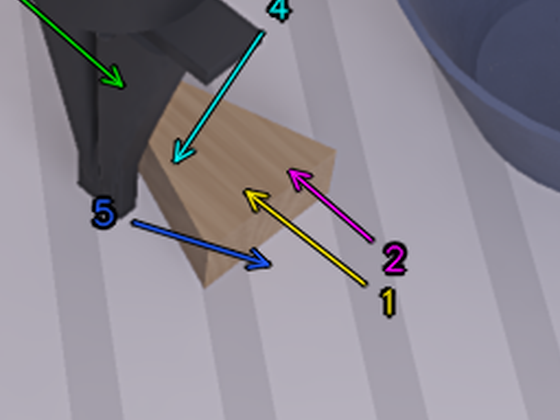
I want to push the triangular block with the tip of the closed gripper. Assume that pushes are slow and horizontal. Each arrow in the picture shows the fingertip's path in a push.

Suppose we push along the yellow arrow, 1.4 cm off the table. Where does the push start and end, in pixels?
From (364, 284) to (247, 192)

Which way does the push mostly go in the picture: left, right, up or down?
left

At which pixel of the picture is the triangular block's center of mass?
(208, 165)

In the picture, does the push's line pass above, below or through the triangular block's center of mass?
Through it

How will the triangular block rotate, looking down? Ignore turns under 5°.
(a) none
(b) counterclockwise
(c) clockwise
a
